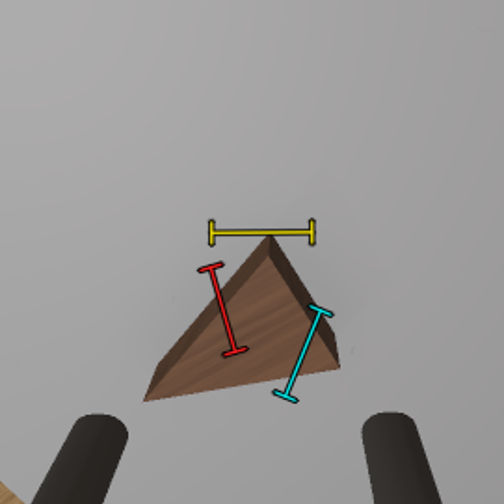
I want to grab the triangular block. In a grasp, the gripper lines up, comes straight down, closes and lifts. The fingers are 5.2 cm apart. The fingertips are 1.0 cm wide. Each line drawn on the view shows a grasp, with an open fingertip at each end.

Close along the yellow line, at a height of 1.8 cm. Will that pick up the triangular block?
No
